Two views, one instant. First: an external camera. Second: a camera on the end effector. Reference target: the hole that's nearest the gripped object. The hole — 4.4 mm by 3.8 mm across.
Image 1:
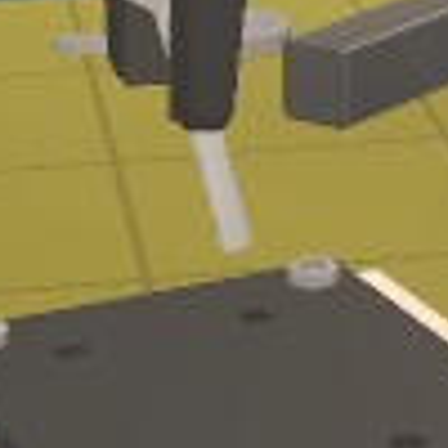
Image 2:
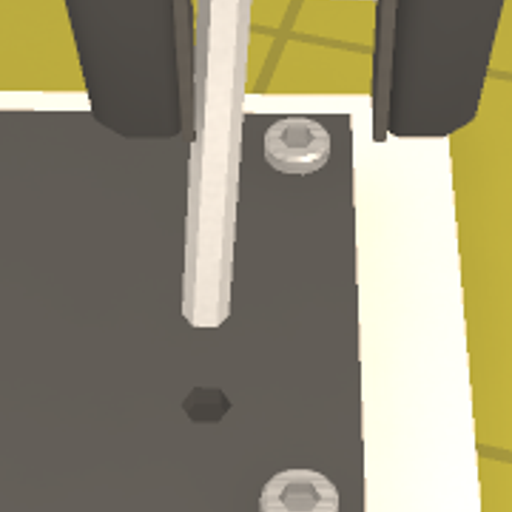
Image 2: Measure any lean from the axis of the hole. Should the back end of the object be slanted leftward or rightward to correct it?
It should be slanted leftward.
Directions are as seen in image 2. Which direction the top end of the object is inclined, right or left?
It is inclined to the right.
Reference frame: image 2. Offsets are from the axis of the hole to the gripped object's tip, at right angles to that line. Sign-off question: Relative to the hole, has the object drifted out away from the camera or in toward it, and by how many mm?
Out away from the camera, 2.2 mm
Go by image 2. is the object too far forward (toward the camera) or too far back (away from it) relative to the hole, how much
too far back, 2.2 mm
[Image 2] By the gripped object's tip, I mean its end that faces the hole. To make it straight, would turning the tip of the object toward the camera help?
No
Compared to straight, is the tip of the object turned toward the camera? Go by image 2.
Yes
